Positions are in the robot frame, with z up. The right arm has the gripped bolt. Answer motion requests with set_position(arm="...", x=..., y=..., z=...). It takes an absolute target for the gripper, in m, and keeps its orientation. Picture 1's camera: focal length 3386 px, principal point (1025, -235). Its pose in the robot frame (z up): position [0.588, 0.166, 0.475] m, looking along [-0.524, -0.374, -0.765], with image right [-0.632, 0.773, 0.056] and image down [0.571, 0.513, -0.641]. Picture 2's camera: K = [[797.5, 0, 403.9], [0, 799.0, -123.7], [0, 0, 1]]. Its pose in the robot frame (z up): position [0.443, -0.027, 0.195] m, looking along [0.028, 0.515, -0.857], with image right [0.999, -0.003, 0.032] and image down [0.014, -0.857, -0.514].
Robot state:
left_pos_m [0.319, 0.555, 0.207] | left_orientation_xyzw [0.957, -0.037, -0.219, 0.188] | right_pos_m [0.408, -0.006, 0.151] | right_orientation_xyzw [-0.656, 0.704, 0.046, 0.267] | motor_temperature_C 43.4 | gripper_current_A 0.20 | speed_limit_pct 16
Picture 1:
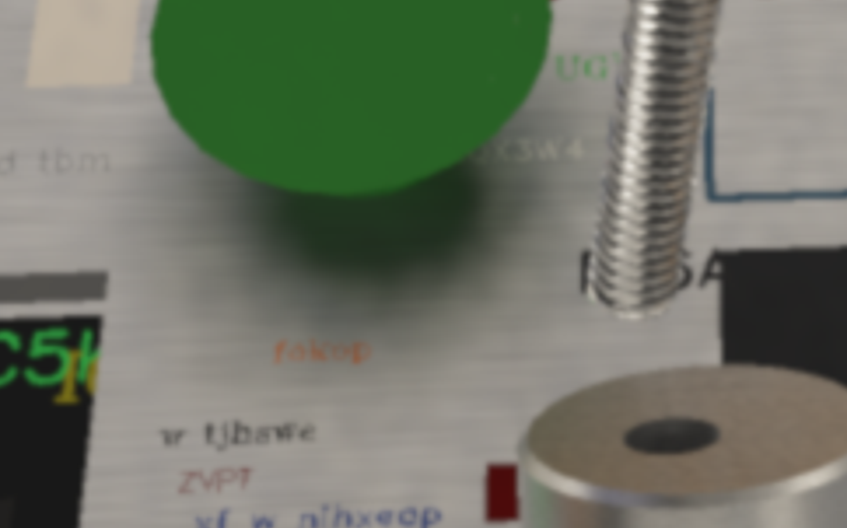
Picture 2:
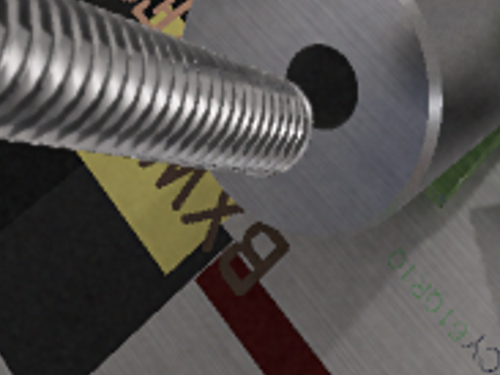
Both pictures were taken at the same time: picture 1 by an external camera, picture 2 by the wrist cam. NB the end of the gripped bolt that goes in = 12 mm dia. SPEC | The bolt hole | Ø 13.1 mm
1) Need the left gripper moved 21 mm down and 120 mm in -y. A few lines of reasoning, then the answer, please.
Now at [0.319, 0.555, 0.207]
Move by [0.000, -0.120, -0.021]
x: 0.319 + 0.000 = 0.319
y: 0.555 - 0.120 = 0.435
z: 0.207 - 0.021 = 0.186
Answer: set_position(arm="left", x=0.319, y=0.435, z=0.186)
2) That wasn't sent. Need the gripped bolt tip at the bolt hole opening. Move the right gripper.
set_position(arm="right", x=0.412, y=0.005, z=0.132)
